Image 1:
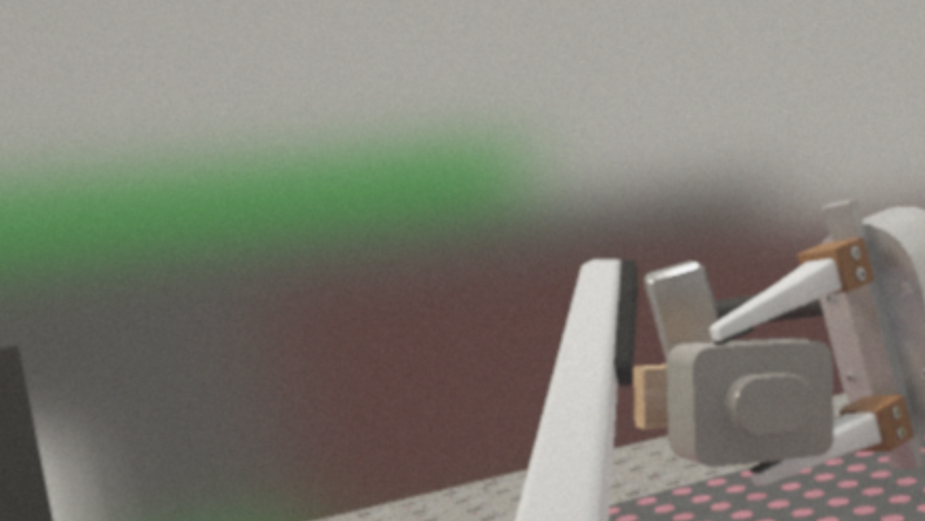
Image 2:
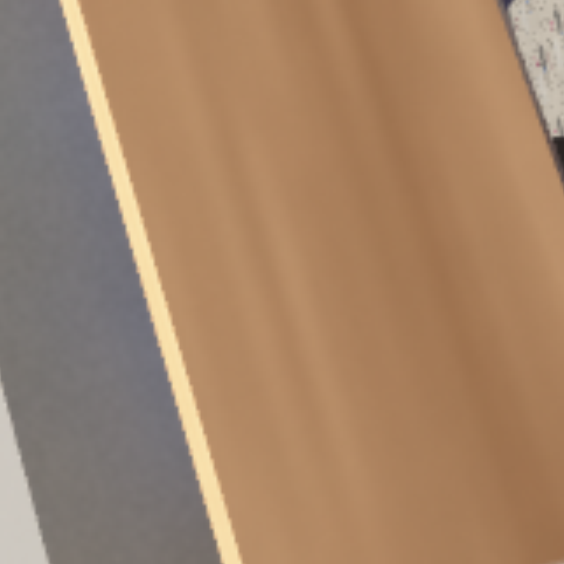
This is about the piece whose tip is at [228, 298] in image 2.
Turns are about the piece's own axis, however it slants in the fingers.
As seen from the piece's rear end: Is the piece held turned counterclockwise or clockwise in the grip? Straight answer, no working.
counterclockwise
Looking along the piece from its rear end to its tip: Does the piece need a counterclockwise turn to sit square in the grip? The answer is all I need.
no
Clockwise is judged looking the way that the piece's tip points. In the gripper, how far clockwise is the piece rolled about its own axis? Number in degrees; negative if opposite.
-15.2
